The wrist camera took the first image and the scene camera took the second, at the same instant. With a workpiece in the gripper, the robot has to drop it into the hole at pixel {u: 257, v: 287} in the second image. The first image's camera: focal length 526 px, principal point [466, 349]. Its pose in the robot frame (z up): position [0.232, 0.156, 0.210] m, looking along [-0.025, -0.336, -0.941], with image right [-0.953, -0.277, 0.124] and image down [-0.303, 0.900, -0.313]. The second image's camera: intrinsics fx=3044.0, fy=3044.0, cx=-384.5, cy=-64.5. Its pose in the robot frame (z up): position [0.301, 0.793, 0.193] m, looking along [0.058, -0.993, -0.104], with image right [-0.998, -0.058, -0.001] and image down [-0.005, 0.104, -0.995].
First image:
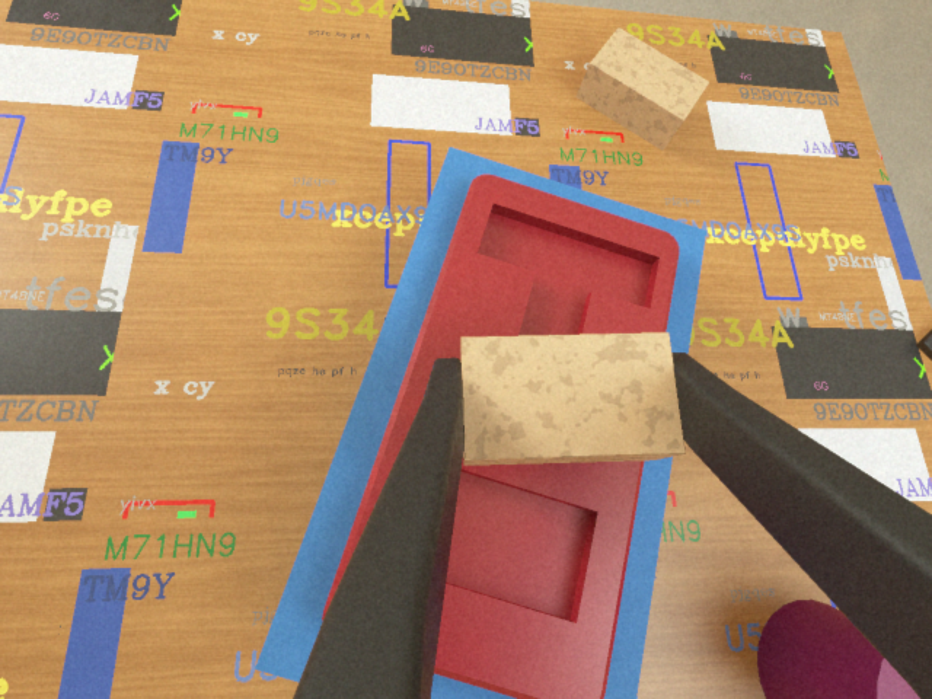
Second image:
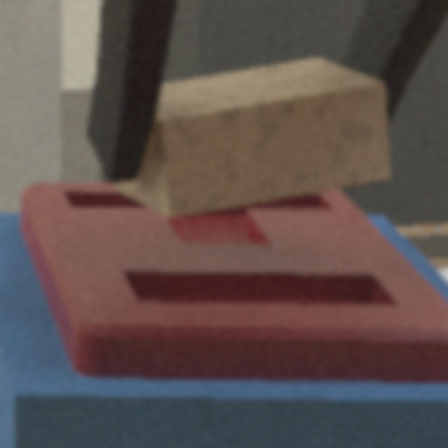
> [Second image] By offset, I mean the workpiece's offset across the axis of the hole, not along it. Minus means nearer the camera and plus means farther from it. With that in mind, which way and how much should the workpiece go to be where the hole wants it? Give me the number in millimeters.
-37.9 mm
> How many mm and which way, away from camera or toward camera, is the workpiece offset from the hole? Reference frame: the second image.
37.9 mm away from the camera.
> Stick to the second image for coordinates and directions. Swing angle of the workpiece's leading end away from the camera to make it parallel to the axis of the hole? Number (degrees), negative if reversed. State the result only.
-5
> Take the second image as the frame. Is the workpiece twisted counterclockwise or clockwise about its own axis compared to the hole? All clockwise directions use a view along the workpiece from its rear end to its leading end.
Counterclockwise
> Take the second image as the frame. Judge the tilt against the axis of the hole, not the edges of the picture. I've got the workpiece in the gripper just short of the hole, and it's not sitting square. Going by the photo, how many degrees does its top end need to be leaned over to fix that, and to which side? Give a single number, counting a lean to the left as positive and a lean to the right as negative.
-5°
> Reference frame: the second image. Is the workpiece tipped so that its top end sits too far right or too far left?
left
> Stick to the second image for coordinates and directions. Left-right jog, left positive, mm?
-2.2 mm
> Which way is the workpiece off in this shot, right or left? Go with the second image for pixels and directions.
It's off to the left.
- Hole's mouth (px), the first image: [499, 538]
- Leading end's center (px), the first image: [555, 408]
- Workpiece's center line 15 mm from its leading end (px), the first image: [564, 398]
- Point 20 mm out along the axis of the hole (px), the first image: [514, 540]
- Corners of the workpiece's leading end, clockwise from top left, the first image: [460, 359], [641, 354], [653, 460], [463, 465]
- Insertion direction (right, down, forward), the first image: [-0.12, 0.31, 0.94]
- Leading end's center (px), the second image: [249, 183]
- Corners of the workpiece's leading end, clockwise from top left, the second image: [111, 187], [324, 150], [390, 179], [169, 218]
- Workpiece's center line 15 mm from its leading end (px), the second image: [244, 118]
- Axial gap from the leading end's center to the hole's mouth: 15.4 mm
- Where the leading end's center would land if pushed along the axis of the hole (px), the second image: [248, 251]
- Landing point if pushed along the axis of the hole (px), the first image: [541, 418]
